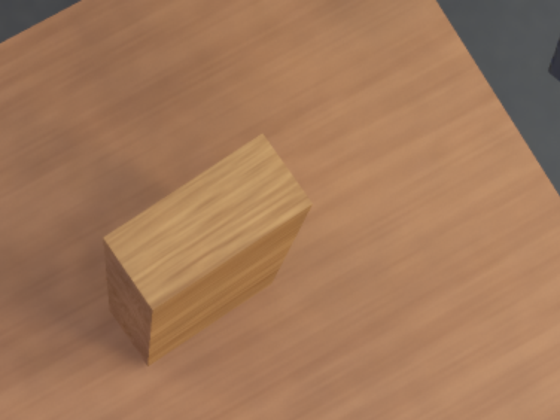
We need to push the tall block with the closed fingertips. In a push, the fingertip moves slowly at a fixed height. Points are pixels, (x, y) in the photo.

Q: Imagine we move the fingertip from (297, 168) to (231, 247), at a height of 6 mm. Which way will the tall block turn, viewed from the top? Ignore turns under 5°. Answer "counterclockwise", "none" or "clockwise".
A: none
